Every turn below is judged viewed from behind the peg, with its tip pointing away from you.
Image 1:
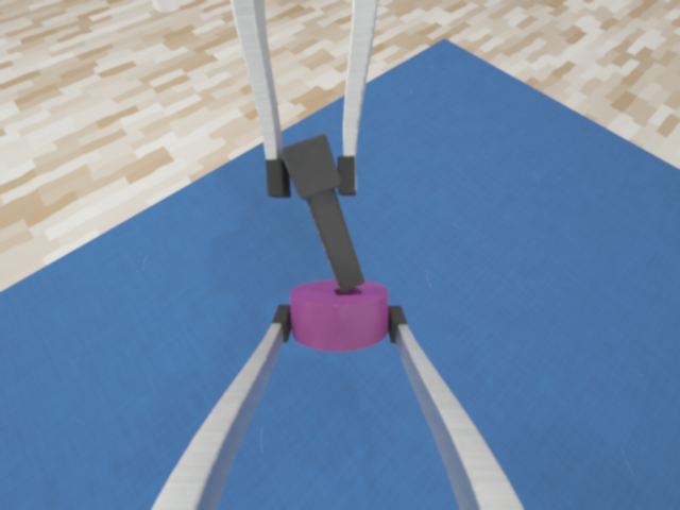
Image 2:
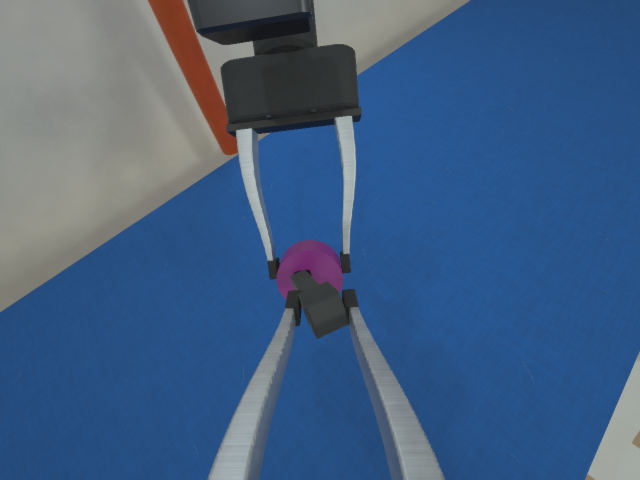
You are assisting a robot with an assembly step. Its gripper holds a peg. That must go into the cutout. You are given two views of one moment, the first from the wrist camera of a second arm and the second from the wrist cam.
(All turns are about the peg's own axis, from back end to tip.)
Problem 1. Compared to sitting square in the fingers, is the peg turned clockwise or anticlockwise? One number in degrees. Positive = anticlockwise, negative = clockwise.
18
